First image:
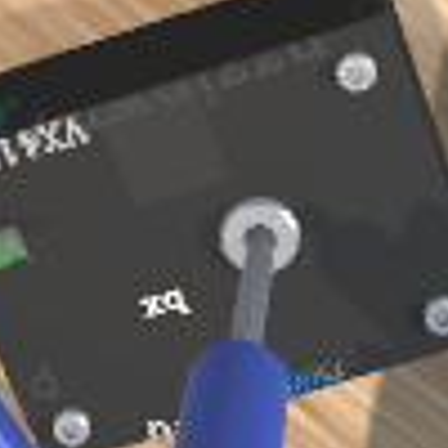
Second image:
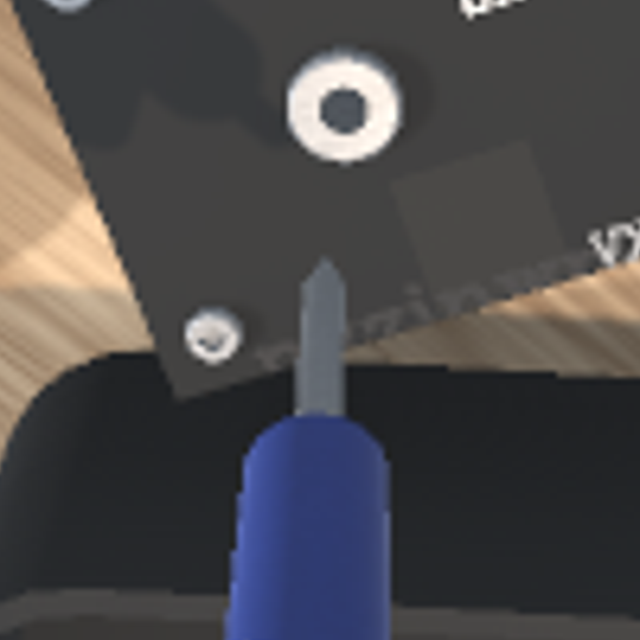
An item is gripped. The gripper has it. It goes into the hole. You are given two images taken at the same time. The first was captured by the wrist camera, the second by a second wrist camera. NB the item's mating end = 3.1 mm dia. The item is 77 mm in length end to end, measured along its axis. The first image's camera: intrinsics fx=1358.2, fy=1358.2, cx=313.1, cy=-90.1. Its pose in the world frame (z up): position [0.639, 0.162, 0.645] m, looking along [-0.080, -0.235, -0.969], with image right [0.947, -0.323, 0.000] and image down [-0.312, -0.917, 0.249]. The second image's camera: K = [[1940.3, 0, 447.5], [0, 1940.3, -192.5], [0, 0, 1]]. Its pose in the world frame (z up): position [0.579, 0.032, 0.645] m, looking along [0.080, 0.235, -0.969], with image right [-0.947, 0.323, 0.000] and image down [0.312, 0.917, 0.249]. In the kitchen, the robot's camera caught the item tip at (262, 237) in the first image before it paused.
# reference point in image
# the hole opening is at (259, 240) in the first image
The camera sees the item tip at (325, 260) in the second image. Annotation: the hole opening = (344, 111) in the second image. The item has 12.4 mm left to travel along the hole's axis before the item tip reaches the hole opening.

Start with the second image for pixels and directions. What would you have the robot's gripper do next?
Tilt the item's tail end 2° to the left, pivoting on its tip. Move the item 7.0 mm nearer to the camera. Then push it straight in.
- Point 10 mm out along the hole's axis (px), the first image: (256, 283)
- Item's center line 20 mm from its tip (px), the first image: (246, 335)
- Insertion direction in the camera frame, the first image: [0.00, -0.25, 0.97]
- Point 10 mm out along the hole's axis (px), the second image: (337, 162)
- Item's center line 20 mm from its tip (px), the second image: (319, 405)
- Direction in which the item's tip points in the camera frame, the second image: [-0.04, -0.26, 0.96]
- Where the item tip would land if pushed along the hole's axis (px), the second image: (334, 189)
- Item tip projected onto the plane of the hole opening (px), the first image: (266, 186)
